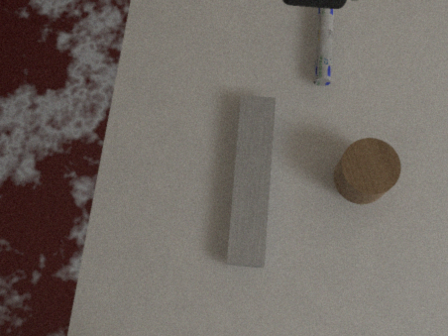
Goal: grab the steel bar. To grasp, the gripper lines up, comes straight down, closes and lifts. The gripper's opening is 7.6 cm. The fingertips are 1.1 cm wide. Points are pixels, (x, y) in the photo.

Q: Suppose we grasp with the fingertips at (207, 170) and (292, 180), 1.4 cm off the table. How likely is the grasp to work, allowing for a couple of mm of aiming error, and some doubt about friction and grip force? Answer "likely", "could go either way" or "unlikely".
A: could go either way
